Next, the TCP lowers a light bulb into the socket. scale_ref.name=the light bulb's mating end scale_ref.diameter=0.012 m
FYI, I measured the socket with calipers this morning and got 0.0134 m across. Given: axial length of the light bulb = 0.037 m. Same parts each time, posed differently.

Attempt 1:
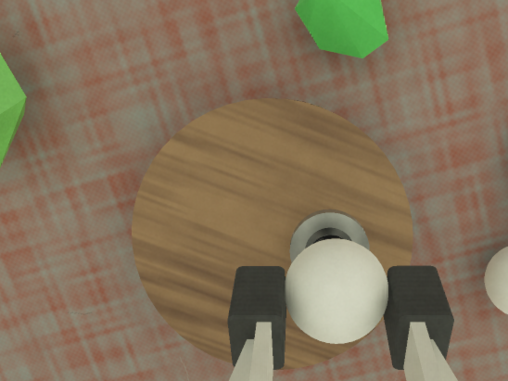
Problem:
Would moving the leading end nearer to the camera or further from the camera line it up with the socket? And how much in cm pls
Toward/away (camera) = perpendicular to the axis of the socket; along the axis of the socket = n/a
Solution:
0.00 cm
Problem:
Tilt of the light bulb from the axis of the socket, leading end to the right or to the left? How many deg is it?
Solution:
0°
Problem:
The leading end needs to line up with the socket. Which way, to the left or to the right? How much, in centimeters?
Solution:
0.00 cm
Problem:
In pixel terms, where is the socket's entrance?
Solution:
(329, 251)
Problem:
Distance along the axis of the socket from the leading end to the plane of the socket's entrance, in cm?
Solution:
0.35 cm

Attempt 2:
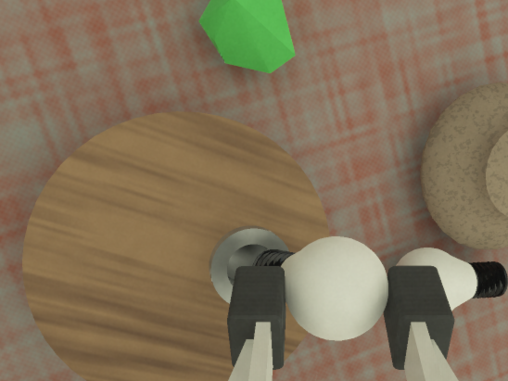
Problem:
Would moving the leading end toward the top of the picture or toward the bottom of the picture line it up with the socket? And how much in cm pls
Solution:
0.00 cm
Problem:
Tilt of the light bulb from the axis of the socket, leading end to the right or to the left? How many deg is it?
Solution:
Left, 21°
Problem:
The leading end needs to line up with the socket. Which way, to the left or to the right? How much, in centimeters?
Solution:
Left, 0.38 cm
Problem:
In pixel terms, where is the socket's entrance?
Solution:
(252, 269)
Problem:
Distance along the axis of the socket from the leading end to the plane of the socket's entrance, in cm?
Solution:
0.32 cm

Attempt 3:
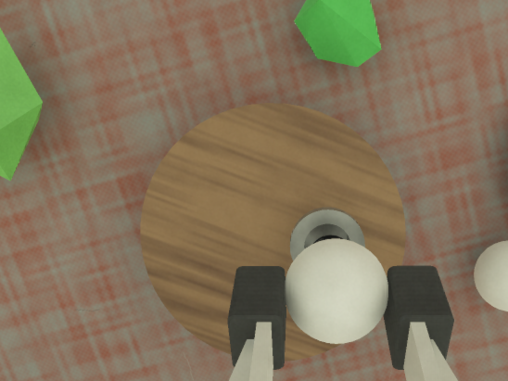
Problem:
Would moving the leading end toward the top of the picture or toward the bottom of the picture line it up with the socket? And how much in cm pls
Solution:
Down, 0.07 cm
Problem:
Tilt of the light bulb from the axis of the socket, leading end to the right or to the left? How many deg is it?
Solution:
Right, 1°
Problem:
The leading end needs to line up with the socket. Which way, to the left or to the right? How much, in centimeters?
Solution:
Left, 0.01 cm
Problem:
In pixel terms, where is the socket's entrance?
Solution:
(327, 246)
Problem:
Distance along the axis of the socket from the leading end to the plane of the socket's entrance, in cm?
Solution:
Hard to tell when looking along the axis: about 0.00 to 1.50 cm. A side view would help.

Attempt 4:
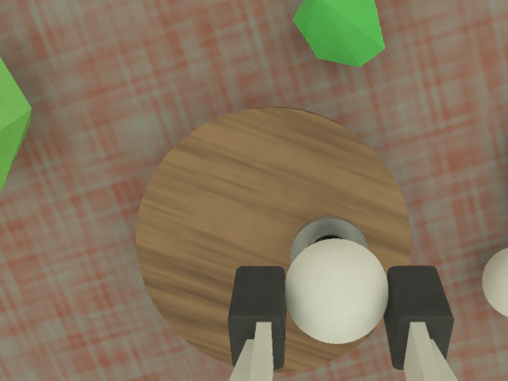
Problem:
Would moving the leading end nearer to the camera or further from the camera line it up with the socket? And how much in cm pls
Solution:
Further, 0.22 cm
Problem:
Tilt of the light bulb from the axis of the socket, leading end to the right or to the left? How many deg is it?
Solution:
0°
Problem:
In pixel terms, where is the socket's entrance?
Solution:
(329, 256)
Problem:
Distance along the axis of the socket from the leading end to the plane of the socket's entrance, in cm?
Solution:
0.62 cm

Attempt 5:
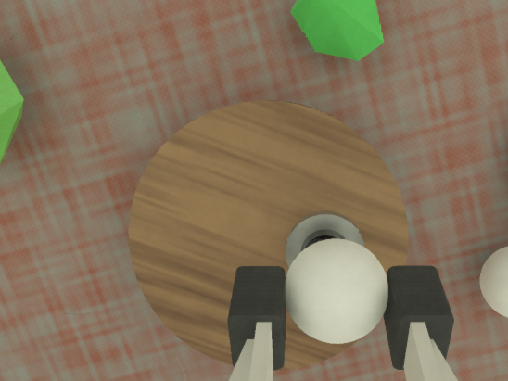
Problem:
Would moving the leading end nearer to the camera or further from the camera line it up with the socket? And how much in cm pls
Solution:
Further, 0.06 cm
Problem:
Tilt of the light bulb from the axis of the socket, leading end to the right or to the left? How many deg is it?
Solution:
Left, 3°
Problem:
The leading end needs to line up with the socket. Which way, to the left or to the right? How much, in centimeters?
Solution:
Right, 0.03 cm
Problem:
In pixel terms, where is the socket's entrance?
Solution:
(325, 253)
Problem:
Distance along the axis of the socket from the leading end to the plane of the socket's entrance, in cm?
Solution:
0.42 cm

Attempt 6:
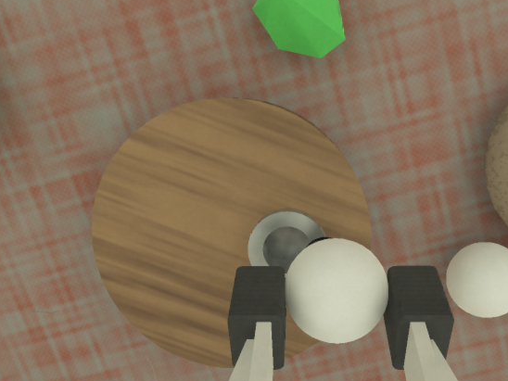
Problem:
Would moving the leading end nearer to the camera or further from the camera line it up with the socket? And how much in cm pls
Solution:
Nearer, 0.09 cm
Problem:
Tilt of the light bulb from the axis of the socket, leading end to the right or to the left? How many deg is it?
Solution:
Left, 3°
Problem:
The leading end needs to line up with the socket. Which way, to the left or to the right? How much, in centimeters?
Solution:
Left, 0.99 cm
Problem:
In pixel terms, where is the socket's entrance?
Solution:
(287, 250)
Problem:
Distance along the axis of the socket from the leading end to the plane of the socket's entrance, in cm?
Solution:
0.40 cm

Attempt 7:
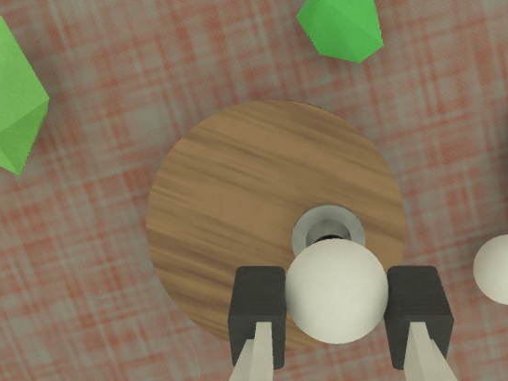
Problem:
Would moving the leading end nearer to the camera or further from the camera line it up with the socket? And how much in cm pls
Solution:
Further, 0.05 cm
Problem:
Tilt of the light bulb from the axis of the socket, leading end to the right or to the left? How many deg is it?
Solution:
0°
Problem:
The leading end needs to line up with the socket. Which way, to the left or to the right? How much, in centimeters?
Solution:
Left, 0.02 cm
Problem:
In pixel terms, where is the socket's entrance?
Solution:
(328, 241)
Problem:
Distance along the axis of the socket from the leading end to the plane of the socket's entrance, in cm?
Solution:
1.55 cm

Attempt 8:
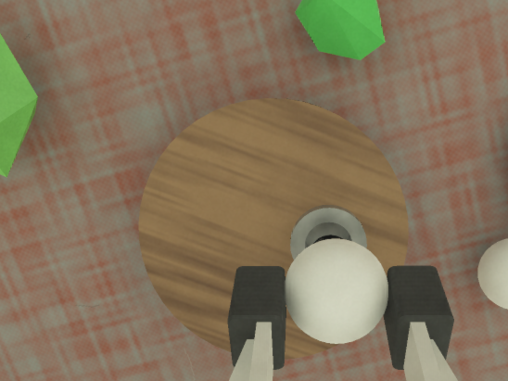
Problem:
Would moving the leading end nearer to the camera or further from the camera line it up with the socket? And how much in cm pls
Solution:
0.00 cm
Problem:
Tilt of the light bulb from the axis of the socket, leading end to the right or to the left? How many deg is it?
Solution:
0°
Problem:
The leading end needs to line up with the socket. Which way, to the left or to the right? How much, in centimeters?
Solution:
0.00 cm
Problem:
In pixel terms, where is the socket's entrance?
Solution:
(328, 245)
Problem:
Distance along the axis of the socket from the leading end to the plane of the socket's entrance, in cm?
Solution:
0.98 cm
